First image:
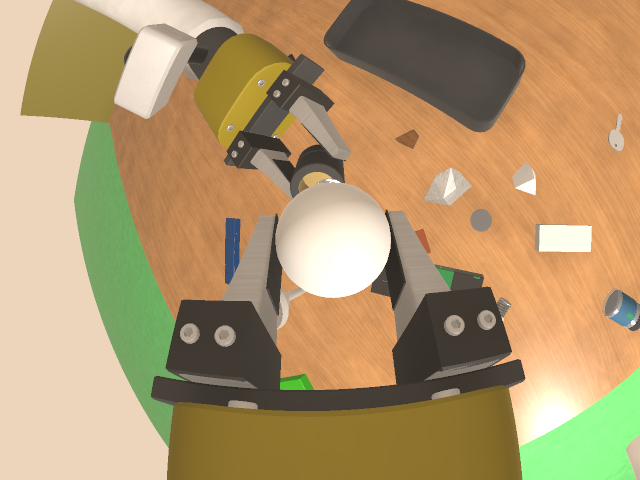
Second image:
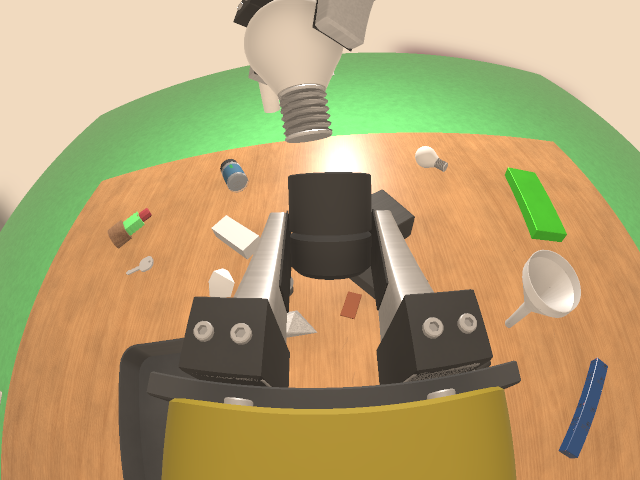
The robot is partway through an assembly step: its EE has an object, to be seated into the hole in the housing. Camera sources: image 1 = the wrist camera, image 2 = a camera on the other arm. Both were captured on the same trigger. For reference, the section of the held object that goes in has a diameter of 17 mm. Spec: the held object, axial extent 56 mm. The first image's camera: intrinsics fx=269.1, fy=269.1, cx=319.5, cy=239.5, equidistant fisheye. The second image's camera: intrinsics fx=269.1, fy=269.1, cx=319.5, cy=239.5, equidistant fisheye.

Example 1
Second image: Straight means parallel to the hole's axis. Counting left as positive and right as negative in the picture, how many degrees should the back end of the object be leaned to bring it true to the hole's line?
-7°
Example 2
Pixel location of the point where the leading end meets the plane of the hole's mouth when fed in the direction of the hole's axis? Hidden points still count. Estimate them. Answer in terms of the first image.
(329, 182)
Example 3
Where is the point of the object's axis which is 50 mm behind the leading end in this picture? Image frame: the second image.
(290, 18)
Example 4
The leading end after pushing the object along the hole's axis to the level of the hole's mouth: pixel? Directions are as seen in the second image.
(310, 175)
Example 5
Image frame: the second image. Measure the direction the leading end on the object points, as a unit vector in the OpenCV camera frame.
[0.15, 0.96, 0.22]
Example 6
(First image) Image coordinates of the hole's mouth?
(317, 189)
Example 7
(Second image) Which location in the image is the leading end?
(309, 138)
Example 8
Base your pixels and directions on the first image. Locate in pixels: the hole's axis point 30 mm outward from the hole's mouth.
(313, 223)
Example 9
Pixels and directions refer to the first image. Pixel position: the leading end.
(329, 195)
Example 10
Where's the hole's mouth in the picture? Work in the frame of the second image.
(329, 174)
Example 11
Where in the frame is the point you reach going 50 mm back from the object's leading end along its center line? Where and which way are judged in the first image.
(335, 261)
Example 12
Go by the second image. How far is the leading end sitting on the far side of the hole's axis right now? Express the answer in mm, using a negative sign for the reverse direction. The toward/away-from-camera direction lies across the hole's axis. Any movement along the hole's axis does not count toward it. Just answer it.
2
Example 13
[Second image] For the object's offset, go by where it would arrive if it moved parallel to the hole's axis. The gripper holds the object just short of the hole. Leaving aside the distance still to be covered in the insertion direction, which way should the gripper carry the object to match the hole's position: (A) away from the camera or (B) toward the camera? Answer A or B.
B
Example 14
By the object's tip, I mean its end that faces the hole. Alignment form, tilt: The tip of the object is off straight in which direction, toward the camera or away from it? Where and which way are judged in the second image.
The tip is off straight by 2° away from the camera.
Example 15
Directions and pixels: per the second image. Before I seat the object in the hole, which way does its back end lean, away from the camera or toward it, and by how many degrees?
Toward the camera, by 2 degrees.
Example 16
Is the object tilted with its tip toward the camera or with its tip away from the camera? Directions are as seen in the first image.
It's tilted 7° with its tip away from the camera.
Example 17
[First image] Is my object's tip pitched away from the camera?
Yes.
